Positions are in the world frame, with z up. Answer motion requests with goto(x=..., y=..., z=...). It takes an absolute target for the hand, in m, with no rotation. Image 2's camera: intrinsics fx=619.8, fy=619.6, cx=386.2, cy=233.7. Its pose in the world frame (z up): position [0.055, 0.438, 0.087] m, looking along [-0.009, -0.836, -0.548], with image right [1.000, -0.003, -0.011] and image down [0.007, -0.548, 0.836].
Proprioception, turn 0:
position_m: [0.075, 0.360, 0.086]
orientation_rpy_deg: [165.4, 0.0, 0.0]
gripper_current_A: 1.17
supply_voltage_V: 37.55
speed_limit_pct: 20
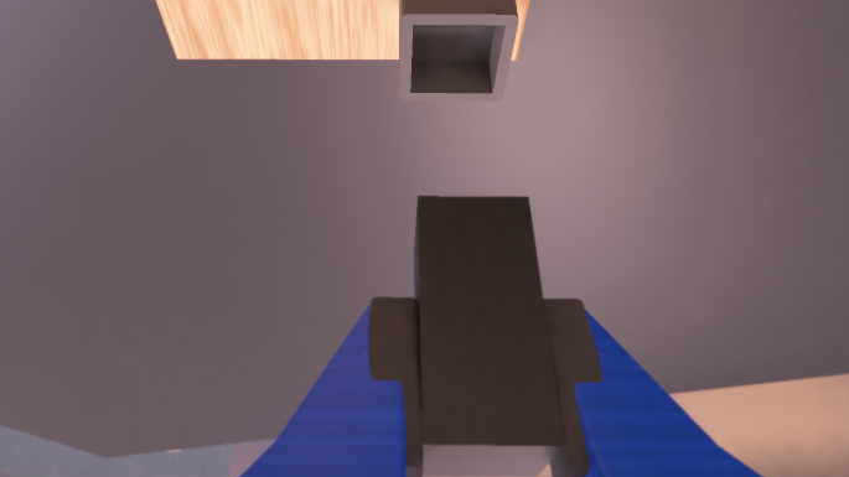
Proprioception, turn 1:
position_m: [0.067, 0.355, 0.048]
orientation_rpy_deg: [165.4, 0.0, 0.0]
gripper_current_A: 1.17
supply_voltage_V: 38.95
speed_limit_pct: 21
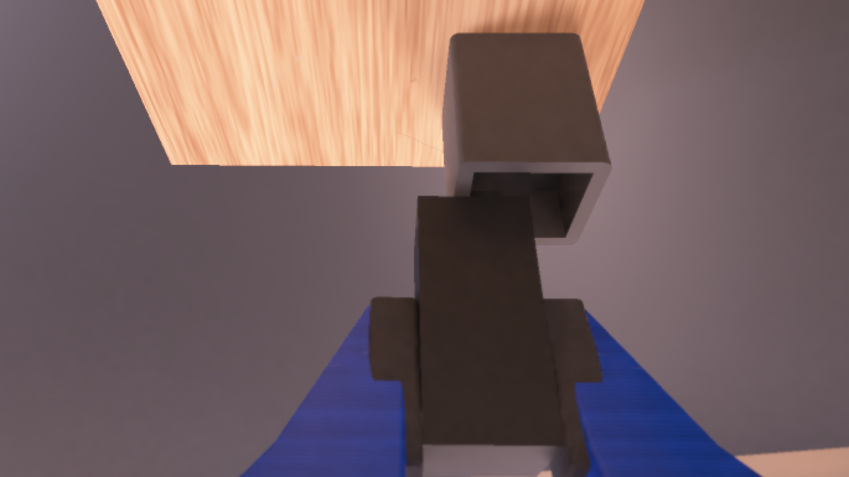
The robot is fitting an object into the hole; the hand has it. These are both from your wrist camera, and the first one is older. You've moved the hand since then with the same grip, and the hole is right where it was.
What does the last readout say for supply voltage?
38.95 V
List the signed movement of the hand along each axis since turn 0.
[-0.008, -0.005, -0.038]
